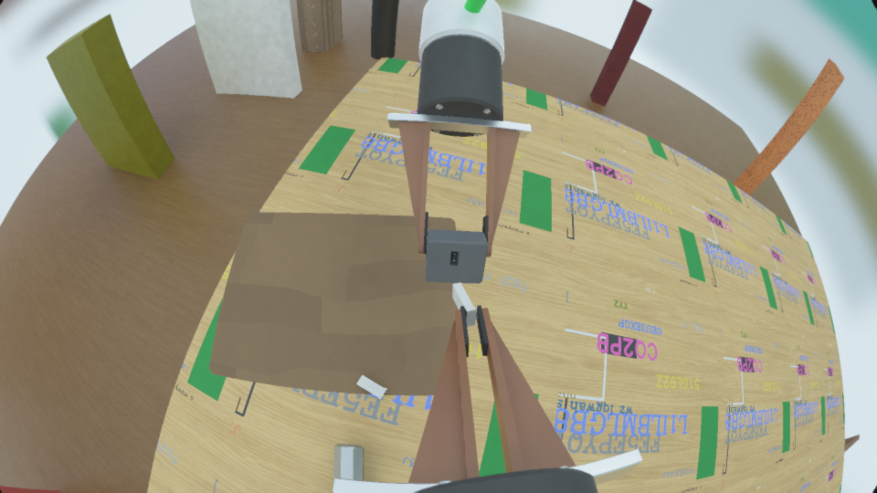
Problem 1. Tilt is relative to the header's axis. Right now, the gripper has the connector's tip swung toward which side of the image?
Left

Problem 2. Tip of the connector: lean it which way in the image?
Right

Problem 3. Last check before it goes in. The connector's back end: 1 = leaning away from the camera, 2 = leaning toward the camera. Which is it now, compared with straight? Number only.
1

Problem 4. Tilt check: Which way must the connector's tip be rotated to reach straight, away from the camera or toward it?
The tip must be rotated 3° away from the camera.

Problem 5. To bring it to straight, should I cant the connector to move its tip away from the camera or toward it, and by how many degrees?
Tip away from the camera, 3°

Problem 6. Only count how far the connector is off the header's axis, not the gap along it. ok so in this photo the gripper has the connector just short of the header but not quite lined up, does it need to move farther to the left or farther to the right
farther to the right

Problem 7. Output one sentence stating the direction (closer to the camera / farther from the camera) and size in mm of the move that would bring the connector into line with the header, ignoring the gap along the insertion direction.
Move it 8.1 mm closer to the camera.

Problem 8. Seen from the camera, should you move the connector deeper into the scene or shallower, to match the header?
Shallower

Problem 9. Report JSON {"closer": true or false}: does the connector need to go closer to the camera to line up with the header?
{"closer": true}
